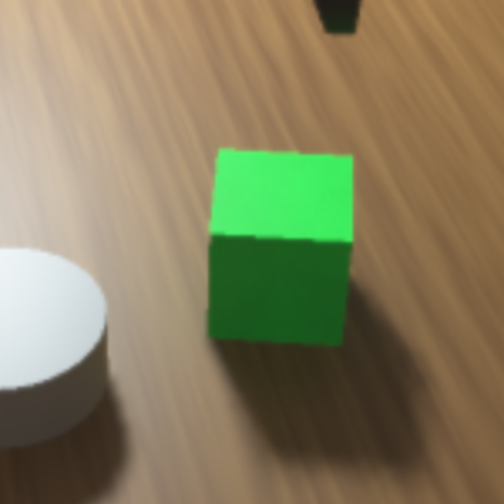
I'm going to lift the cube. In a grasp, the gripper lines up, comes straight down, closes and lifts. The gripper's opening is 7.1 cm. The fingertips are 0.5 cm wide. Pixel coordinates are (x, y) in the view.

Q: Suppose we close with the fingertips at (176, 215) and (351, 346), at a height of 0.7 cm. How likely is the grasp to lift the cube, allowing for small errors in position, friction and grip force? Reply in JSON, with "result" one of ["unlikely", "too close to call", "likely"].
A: {"result": "likely"}
